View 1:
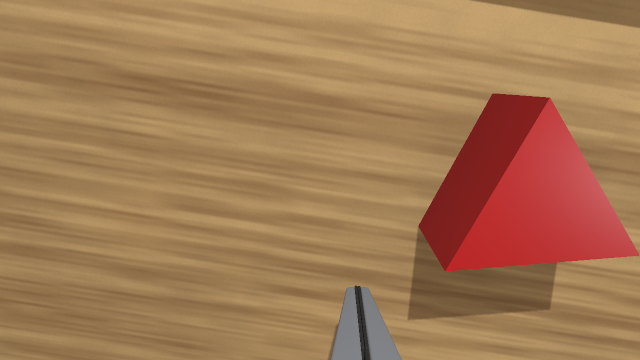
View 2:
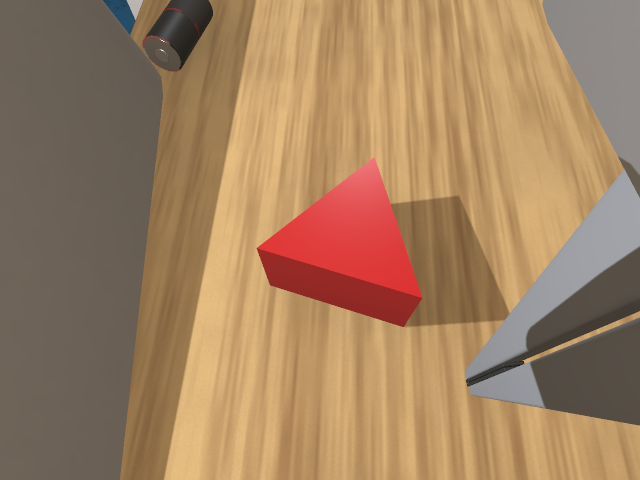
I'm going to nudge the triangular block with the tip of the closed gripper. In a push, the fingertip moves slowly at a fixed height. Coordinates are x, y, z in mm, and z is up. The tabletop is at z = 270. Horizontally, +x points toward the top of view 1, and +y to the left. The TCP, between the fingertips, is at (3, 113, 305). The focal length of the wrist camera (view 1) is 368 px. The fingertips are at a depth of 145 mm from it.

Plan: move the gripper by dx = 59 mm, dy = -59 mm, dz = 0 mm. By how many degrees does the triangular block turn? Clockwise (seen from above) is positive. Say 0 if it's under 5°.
13

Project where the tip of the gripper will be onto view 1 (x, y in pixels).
(532, 145)

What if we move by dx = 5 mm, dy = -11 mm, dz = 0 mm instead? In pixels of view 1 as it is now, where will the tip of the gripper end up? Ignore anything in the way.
(387, 281)

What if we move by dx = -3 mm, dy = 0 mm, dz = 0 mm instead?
(357, 299)

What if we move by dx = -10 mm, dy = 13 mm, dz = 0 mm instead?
(325, 313)

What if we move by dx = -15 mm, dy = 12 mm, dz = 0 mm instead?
(325, 325)
